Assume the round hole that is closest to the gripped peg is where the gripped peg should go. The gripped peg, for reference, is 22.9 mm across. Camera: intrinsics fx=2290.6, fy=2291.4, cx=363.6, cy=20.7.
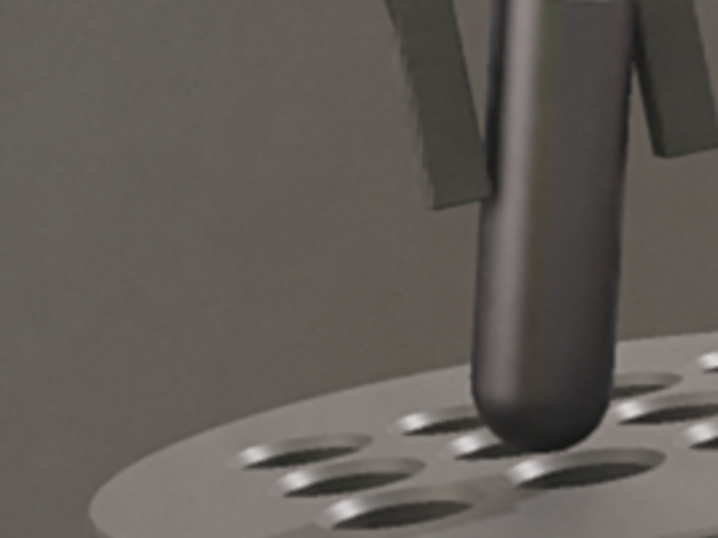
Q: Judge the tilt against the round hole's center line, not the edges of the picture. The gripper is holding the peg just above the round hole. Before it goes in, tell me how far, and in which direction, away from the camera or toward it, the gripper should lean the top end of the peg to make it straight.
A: 2 degrees, away from the camera
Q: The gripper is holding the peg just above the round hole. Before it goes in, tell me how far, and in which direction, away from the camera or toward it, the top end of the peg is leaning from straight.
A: 2 degrees, toward the camera
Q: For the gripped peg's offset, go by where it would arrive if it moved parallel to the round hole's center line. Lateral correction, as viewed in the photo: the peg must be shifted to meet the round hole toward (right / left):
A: Right
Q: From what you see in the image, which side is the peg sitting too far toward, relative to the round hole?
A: The left
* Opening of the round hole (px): (582, 467)
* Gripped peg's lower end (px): (537, 451)
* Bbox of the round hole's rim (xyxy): [510, 450, 654, 486]
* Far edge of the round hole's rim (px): (579, 453)
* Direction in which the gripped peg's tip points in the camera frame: [-0.05, 1.00, 0.05]
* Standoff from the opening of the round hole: 4 mm
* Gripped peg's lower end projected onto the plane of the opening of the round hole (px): (541, 475)
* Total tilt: 12°
